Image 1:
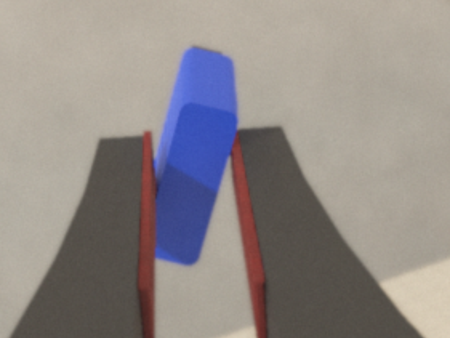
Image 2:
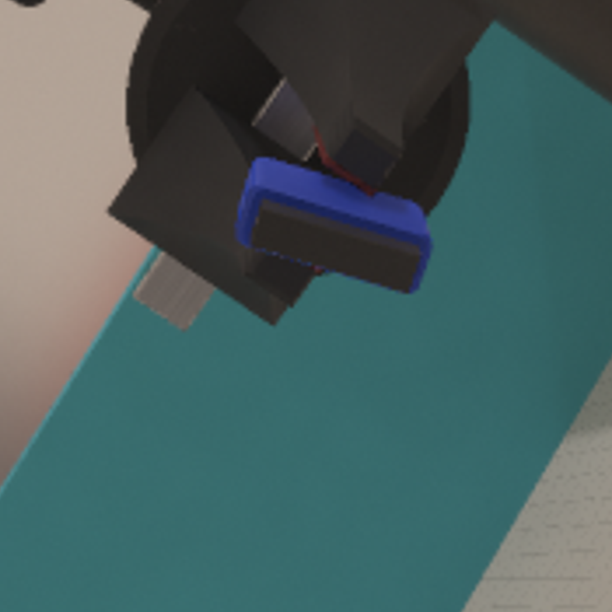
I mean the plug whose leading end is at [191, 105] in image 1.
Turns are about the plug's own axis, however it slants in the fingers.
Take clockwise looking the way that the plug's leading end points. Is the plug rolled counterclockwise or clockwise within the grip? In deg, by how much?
clockwise, 18°

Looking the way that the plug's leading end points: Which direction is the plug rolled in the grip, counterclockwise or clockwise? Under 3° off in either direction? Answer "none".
clockwise

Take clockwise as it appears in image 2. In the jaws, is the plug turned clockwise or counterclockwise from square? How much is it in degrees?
counterclockwise, 18°

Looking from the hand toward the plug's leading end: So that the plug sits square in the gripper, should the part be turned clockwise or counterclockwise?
counterclockwise
